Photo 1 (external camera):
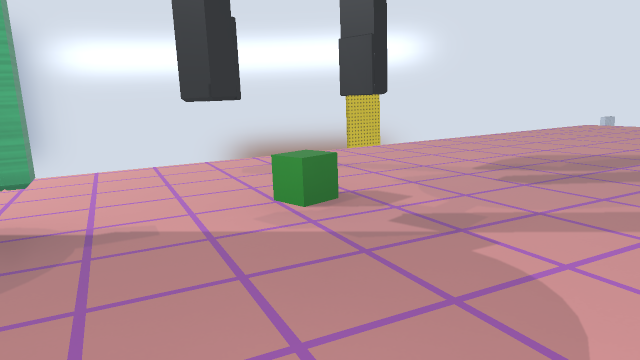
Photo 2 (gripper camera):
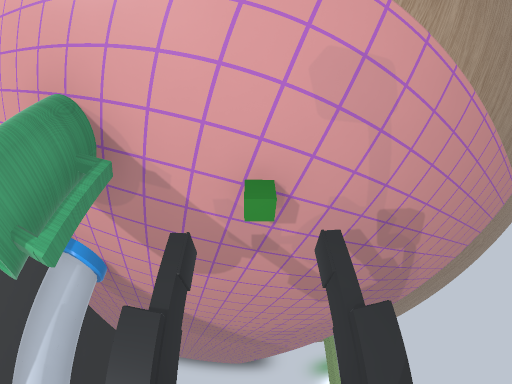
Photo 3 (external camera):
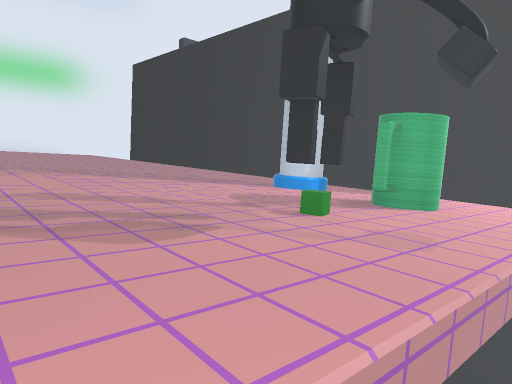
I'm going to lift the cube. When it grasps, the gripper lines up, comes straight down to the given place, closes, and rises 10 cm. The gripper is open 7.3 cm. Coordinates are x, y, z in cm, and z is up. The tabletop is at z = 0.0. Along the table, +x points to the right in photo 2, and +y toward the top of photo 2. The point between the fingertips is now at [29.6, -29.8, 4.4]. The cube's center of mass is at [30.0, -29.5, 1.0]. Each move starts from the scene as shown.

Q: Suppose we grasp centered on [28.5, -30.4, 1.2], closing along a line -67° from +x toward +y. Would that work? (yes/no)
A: no

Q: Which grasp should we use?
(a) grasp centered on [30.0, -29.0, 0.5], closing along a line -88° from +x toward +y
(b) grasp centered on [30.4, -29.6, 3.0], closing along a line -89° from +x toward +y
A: (a)

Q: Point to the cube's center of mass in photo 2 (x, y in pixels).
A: [259, 200]

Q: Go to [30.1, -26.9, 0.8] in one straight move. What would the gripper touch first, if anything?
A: Nothing

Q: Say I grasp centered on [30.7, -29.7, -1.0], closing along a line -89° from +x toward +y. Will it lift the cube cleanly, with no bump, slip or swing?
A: No.

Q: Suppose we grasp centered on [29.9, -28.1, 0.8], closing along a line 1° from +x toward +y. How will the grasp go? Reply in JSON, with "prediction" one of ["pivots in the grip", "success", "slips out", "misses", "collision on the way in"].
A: {"prediction": "success"}

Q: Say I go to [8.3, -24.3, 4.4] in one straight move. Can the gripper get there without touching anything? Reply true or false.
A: false

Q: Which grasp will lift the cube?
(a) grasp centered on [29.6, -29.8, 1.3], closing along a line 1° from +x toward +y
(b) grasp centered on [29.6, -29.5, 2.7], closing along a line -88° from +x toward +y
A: (a)

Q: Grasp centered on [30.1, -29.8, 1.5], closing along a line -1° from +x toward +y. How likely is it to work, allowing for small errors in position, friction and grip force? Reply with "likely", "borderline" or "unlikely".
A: likely

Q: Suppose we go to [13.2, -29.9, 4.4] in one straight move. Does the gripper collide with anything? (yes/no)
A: no

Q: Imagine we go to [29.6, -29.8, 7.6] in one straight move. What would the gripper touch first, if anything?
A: Nothing
